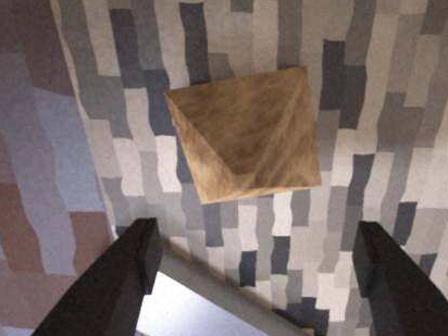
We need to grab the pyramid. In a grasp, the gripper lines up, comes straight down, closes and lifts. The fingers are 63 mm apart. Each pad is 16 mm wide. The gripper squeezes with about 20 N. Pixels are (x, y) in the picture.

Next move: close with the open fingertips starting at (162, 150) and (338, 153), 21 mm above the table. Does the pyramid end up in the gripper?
No
